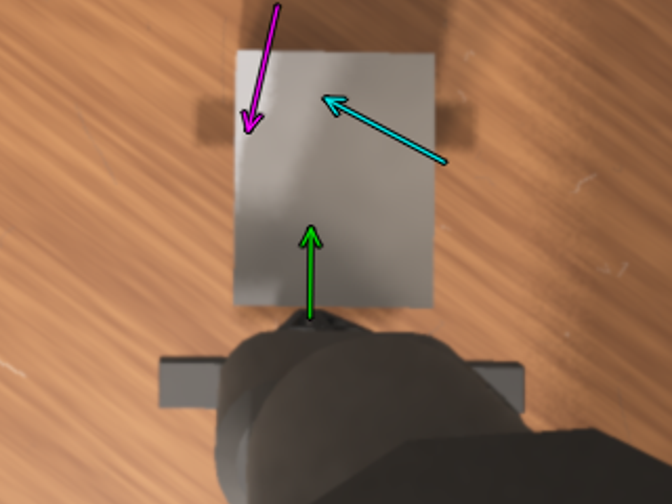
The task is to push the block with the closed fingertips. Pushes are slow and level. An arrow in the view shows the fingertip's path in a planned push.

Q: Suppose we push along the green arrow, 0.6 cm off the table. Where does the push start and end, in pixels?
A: From (310, 317) to (311, 228)

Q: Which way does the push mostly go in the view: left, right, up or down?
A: up

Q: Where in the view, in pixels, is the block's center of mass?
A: (321, 174)

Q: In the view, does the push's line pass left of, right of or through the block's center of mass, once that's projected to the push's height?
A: Through it

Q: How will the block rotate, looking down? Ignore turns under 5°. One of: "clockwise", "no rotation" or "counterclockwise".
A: no rotation
